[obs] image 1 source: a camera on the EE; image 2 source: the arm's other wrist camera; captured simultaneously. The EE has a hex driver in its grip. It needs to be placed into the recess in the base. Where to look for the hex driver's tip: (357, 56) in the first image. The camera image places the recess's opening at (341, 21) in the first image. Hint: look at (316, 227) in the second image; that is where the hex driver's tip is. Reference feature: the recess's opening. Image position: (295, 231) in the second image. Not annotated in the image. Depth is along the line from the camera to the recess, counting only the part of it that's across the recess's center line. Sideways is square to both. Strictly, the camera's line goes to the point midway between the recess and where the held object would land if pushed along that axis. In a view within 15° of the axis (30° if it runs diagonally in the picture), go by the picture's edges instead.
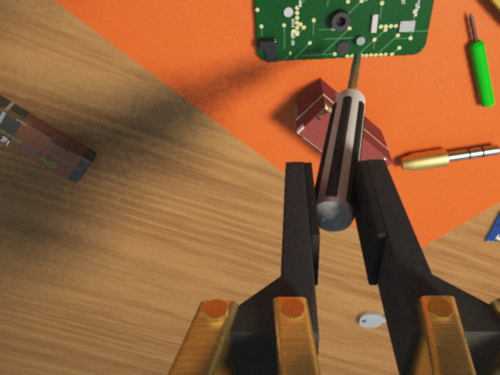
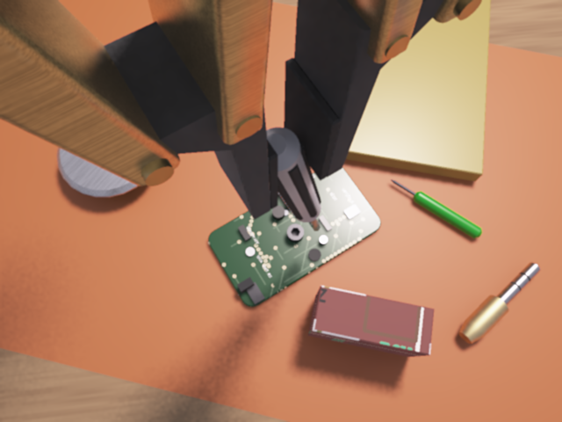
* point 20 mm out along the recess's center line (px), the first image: (346, 36)
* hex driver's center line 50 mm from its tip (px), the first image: (348, 111)
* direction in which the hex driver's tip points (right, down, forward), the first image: [0.25, -0.63, 0.74]
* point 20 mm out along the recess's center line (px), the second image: (297, 220)
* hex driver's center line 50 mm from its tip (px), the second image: (304, 203)
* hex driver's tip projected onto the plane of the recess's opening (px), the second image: (312, 240)
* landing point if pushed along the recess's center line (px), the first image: (350, 38)

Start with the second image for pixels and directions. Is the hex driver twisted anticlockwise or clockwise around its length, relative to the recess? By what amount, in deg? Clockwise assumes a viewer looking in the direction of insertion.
Can't tell exactly from this view: probably between 9 degrees clockwise and 21 degrees anticlockwise. A closer look or another angle would help.

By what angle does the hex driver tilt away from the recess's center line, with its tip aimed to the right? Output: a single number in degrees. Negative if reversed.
8

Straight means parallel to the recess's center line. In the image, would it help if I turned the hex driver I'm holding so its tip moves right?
No

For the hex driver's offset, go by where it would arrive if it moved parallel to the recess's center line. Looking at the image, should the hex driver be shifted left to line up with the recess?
Yes

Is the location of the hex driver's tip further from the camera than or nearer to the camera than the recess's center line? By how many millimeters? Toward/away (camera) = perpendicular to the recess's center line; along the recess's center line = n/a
nearer, 2.5 mm

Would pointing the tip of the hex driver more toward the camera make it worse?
No

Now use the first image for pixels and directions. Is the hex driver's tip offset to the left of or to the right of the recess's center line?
right
